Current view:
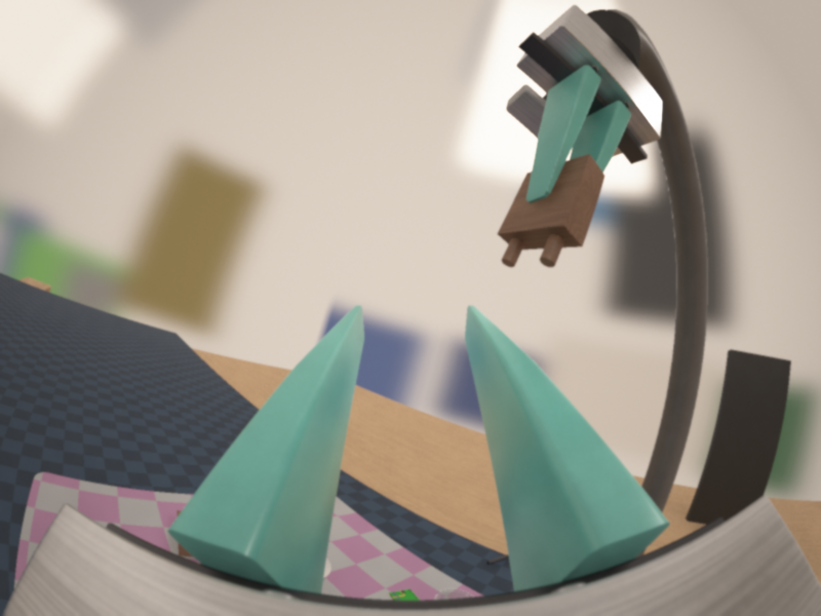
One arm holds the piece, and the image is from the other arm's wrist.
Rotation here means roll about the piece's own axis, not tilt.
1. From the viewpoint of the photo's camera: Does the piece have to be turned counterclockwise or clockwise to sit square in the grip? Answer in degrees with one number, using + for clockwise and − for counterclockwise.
-7
